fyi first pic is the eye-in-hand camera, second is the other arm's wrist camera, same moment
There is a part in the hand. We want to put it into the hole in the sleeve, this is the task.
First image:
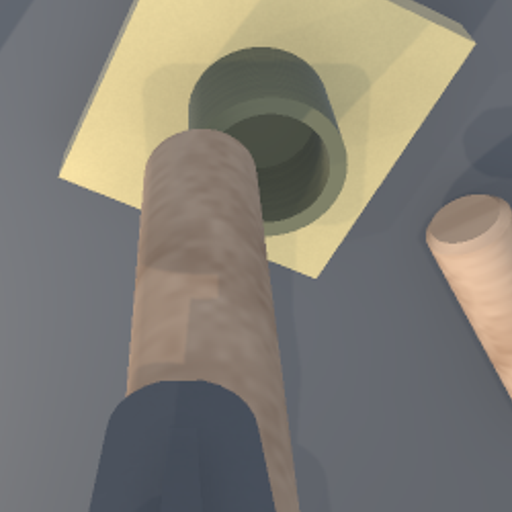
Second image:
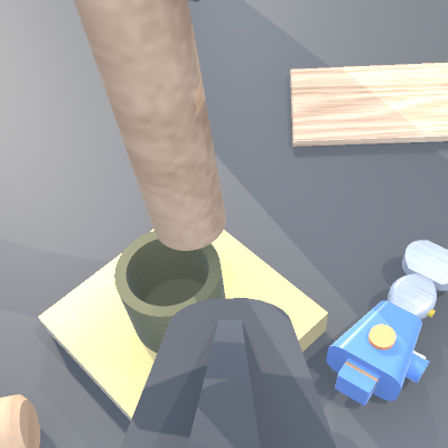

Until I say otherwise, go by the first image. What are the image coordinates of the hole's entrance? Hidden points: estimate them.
(267, 170)
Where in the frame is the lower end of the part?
(200, 172)
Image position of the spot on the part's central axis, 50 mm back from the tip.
(204, 360)
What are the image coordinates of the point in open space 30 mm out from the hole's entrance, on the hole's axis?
(282, 258)
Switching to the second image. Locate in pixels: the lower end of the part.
(191, 225)
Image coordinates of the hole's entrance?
(167, 270)
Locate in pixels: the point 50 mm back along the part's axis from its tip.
(151, 75)
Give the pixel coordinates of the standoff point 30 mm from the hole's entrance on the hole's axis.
(146, 200)
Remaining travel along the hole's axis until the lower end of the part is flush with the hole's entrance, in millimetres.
5.6 mm
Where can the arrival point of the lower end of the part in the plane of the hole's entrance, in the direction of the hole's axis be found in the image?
(193, 237)
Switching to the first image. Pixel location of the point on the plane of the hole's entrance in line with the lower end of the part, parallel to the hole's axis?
(199, 158)
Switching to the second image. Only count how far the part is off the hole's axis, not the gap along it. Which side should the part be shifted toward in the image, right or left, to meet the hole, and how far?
Left, 9.8 mm
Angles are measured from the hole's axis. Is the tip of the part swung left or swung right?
It's swung right.
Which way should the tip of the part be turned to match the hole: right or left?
Left
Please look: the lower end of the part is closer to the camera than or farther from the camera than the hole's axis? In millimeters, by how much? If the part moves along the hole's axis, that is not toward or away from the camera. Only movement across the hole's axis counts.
Farther, 9.4 mm
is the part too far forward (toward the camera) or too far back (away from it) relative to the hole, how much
too far back, 9.4 mm
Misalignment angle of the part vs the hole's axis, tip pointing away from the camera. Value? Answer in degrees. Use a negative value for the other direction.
-1
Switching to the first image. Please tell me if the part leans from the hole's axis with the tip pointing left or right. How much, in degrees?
0 degrees
